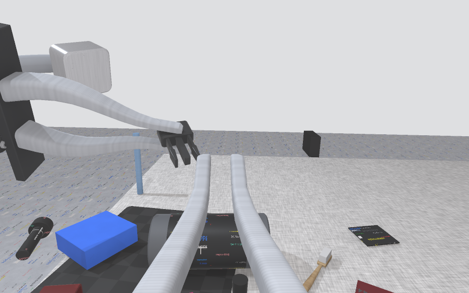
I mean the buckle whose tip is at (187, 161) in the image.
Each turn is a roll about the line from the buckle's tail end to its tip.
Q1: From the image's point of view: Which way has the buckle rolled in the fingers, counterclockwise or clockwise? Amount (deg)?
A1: counterclockwise, 5°
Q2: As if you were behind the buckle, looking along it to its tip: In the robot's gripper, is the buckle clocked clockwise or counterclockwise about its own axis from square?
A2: clockwise
